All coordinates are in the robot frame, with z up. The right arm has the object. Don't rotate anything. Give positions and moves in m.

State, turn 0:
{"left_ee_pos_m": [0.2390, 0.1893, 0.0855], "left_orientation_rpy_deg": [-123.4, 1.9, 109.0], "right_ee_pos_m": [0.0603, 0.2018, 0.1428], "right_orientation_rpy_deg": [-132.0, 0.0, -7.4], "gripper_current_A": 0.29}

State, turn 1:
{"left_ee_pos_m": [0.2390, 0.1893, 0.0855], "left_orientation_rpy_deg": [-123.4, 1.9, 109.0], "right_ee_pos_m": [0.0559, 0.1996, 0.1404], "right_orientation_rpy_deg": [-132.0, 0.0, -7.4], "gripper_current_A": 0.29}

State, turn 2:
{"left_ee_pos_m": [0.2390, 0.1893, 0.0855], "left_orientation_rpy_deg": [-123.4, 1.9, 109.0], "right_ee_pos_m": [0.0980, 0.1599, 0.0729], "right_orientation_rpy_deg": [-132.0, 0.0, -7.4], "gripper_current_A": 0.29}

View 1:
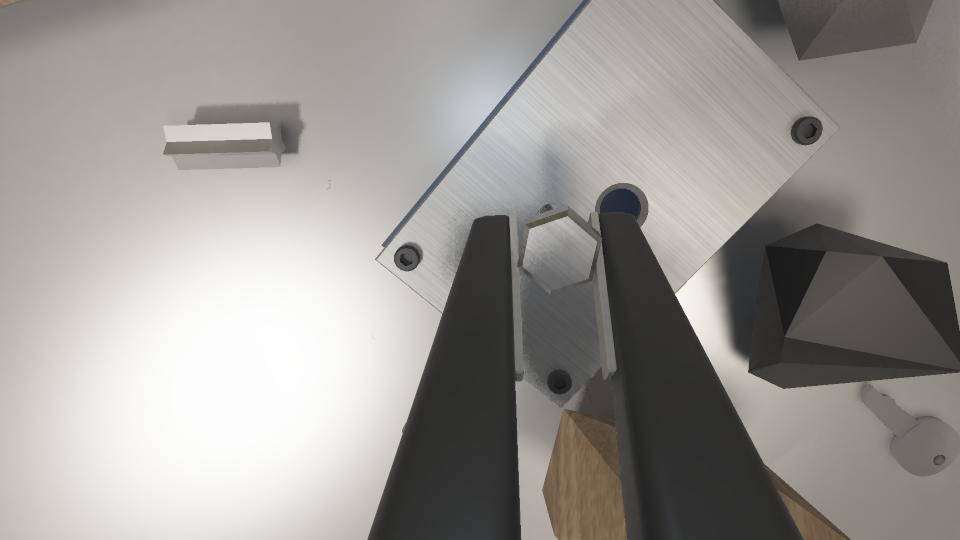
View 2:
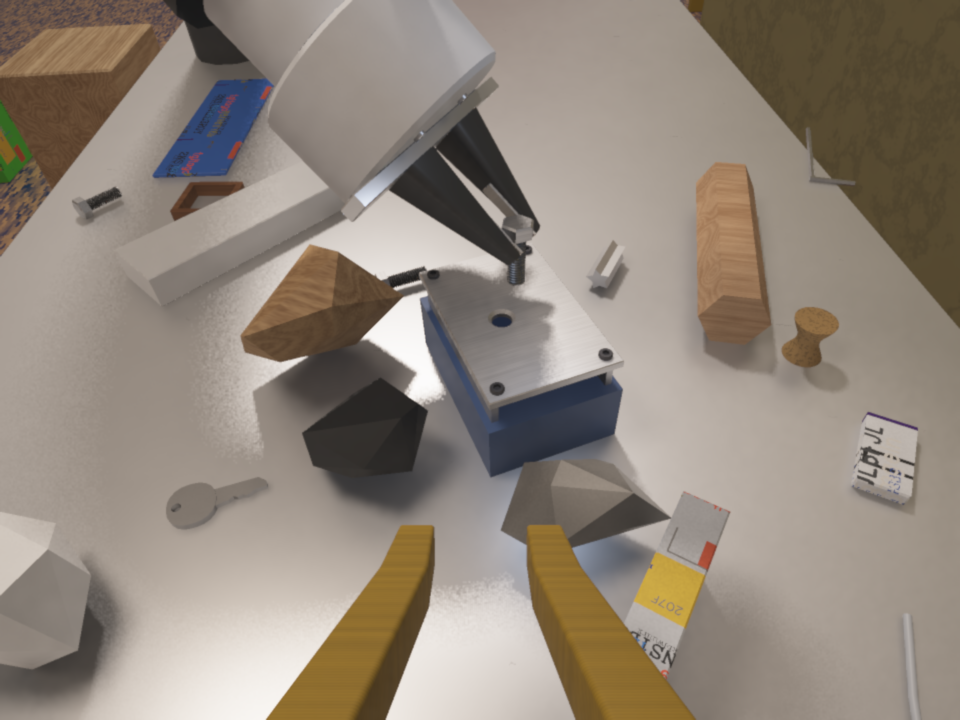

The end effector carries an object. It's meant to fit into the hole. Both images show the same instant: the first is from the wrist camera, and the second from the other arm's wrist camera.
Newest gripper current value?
0.29 A
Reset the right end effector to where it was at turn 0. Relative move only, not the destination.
[-0.0377, 0.0419, 0.0699]
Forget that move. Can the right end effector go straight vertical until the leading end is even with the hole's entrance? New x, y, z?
[0.0980, 0.1599, 0.0646]
